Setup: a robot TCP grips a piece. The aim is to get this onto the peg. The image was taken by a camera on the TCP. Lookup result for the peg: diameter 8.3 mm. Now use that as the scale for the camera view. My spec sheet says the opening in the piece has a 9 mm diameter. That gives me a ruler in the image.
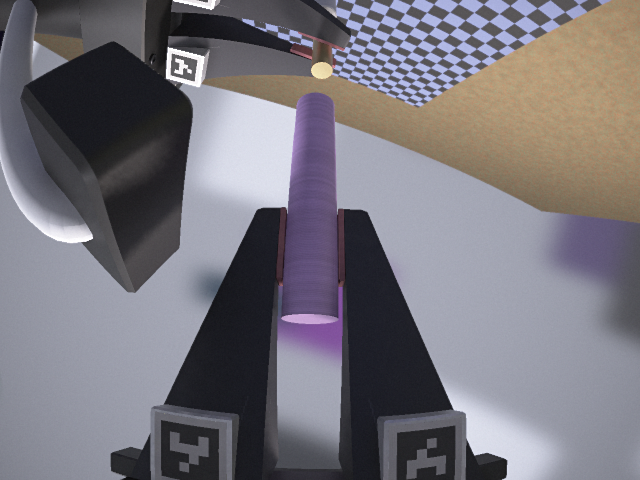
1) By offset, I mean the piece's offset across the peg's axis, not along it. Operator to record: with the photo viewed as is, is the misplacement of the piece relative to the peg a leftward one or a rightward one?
Leftward

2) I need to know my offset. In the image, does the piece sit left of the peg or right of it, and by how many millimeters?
Left of it, 2.0 mm

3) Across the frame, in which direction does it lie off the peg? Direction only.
left

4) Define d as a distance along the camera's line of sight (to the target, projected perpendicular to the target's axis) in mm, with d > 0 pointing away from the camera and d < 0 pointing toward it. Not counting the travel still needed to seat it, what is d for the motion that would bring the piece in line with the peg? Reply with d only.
-3.4

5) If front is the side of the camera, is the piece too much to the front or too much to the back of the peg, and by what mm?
Too much to the back, 3.4 mm.
